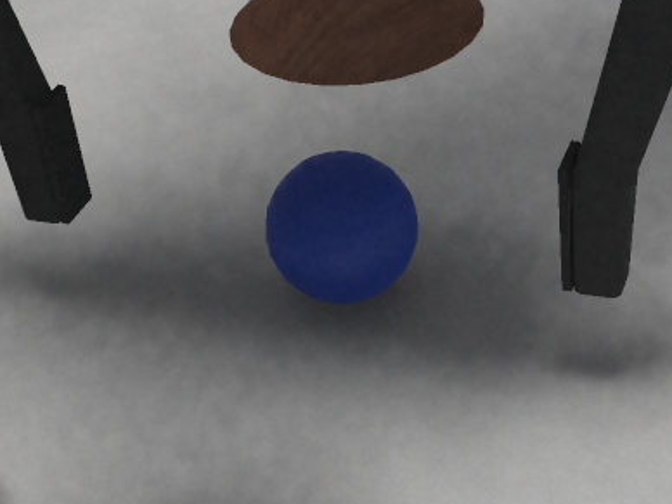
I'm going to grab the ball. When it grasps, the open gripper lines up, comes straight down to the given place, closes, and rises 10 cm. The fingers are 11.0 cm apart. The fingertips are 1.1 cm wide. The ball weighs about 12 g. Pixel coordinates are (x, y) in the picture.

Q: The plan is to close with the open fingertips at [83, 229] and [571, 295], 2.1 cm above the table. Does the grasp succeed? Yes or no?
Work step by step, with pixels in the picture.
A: Way in: clear.
The fingers overlap it by 0.6 cm from their tips.
They meet a corner or a slope.
That's too steep for friction to hold.
Answer: No
